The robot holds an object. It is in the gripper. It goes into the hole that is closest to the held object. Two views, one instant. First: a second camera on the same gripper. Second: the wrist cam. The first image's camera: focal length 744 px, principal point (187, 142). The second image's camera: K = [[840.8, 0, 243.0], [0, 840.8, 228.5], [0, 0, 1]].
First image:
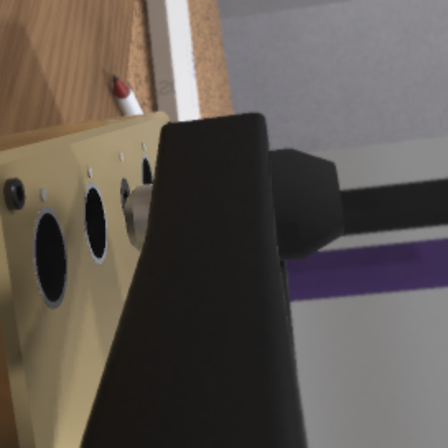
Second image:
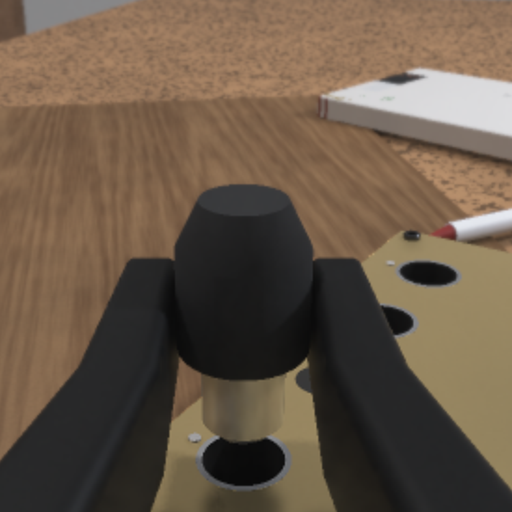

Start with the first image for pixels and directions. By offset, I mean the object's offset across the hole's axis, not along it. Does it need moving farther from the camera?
Yes.
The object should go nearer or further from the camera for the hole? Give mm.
Further, 0.6 mm.
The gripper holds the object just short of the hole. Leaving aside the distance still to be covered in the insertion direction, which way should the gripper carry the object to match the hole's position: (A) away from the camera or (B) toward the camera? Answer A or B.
A
